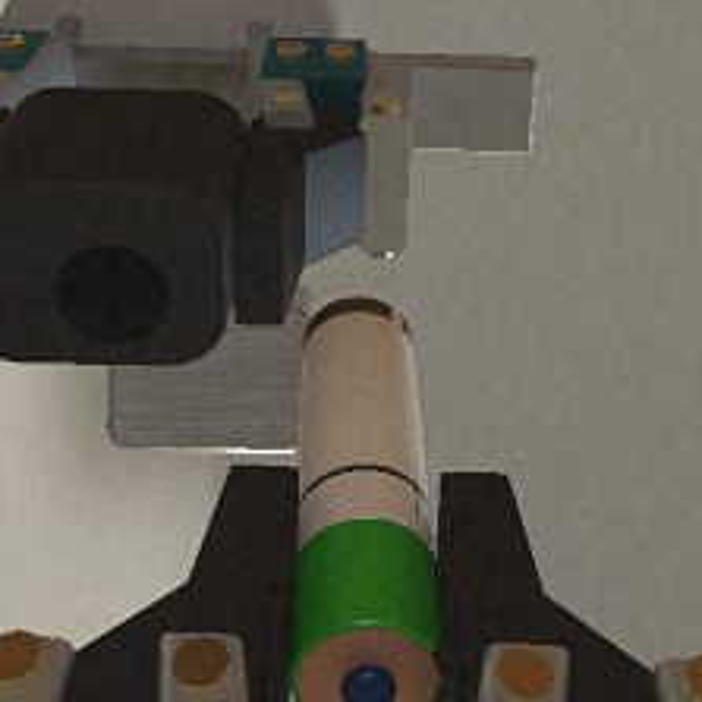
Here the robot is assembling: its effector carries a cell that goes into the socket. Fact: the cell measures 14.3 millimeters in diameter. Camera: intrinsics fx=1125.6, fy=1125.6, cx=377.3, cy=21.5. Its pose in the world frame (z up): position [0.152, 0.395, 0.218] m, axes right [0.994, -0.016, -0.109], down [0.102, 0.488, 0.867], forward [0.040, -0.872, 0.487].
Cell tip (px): [357, 340]
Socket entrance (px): [111, 295]
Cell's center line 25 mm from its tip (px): [361, 479]
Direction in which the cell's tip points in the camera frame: [-0.04, -0.36, 0.93]
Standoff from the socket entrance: 2.3 mm
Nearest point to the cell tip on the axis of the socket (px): [107, 305]

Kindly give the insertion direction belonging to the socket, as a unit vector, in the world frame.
[0.00, -0.99, 0.15]

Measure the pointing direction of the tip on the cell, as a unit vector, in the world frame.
[-0.04, -0.99, 0.15]

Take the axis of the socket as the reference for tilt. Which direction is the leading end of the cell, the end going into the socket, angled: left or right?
left

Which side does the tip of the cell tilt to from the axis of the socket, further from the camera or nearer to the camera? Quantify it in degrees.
Further, 1 degree

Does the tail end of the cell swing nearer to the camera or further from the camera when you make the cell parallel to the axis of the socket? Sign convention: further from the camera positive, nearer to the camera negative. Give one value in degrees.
1

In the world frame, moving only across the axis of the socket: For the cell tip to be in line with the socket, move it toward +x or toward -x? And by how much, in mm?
-x, 32.9 mm

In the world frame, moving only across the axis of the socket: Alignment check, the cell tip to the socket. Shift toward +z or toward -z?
-z

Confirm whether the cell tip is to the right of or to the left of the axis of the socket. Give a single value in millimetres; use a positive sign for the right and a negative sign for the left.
32.9

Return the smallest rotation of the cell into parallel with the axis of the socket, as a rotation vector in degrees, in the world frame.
[0, 0, 2]
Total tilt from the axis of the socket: 2 degrees
